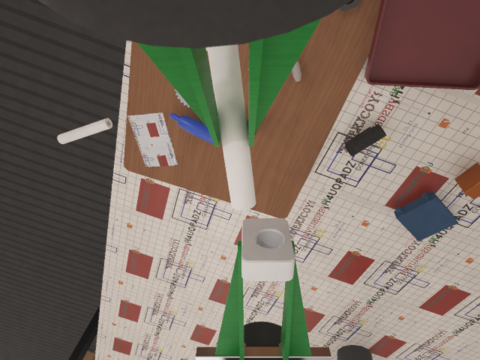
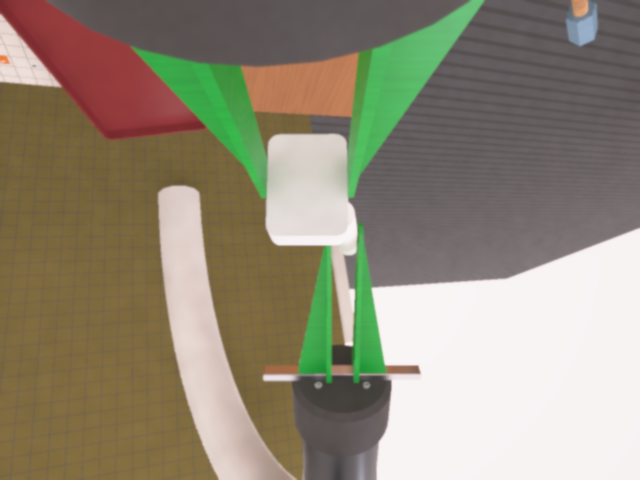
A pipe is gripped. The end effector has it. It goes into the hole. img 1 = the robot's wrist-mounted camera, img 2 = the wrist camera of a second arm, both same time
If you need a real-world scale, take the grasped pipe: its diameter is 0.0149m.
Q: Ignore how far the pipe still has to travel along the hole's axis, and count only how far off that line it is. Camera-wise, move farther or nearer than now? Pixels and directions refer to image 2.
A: Nearer
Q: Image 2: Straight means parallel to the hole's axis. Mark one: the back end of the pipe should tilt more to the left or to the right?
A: left
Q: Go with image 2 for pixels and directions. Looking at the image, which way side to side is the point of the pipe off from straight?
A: Left
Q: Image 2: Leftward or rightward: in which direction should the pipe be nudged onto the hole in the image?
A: Leftward
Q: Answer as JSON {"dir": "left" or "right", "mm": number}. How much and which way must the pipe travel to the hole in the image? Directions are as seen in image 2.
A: {"dir": "left", "mm": 16}
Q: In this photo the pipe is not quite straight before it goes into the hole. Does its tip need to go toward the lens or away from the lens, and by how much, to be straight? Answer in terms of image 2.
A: Away from the lens, 3.7°
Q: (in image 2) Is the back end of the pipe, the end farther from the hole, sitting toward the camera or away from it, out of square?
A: Away from it
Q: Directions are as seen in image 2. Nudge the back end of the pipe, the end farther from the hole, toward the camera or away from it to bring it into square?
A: Toward the camera
